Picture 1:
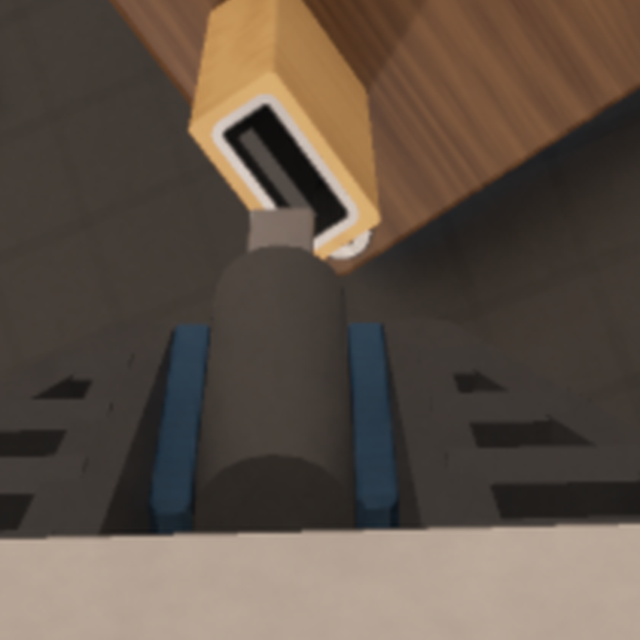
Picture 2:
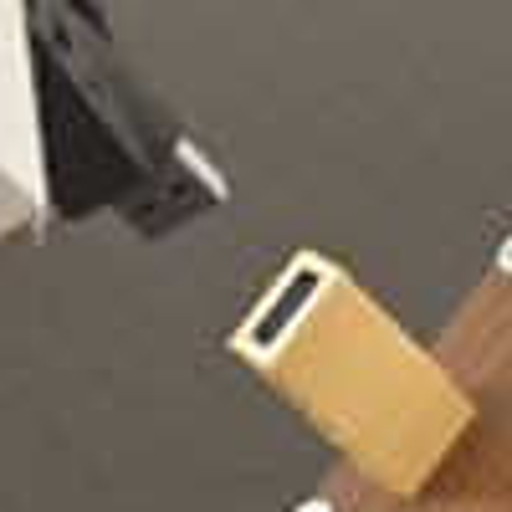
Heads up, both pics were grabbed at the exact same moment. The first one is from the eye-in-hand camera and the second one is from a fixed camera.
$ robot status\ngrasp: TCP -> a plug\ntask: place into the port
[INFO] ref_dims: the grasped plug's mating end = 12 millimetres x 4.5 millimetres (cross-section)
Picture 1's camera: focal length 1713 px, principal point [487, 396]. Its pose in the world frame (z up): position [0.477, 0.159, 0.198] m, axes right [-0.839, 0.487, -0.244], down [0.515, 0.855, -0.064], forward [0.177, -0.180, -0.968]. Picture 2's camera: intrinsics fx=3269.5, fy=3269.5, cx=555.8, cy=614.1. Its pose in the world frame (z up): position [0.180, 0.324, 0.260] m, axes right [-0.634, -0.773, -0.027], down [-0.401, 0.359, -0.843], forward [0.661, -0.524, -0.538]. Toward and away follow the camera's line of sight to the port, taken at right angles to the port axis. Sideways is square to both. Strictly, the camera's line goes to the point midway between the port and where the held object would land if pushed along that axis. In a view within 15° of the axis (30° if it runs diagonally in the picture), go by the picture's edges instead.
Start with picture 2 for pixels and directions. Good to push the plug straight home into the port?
Not yet. Roll the plug 34 degrees anticlockwise, as seen from its tail end. Then slide it straight in.
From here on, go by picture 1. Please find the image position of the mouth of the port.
[286, 174]
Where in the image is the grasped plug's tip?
[283, 283]
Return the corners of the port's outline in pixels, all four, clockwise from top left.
[218, 132], [267, 100], [352, 215], [304, 245]
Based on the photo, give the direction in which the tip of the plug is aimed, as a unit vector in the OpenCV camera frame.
[-0.10, -0.46, 0.88]
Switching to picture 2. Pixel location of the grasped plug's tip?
[186, 210]
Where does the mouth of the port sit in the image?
[285, 307]
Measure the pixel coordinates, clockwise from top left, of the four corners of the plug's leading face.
[145, 219], [222, 176], [226, 201], [149, 244]
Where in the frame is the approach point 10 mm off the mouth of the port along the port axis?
[243, 267]
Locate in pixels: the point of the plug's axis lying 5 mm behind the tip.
[163, 189]
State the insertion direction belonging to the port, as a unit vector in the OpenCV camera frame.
[0.48, 0.46, 0.74]
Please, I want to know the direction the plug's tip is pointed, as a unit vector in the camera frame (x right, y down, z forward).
[0.48, 0.46, 0.74]
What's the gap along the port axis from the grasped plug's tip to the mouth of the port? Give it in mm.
23.4 mm
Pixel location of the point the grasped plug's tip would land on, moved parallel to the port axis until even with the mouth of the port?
[285, 307]
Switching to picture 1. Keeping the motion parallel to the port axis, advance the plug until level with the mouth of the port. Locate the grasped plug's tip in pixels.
[286, 174]
